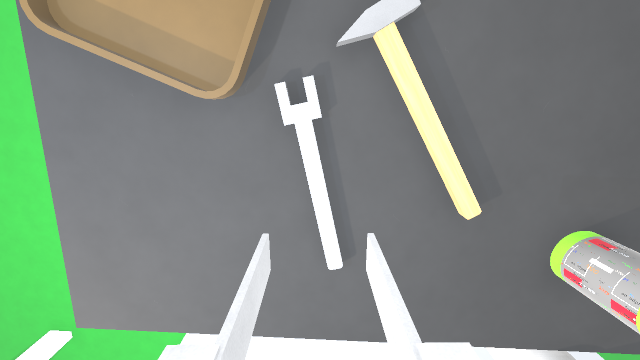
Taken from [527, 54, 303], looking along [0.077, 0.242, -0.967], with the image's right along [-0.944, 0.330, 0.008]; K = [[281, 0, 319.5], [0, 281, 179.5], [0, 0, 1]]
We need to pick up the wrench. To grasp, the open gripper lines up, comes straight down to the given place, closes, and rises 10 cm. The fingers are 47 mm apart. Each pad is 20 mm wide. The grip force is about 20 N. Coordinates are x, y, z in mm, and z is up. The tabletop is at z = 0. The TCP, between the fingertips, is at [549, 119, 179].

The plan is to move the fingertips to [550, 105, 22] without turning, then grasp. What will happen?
The fingers miss it, and close on air.
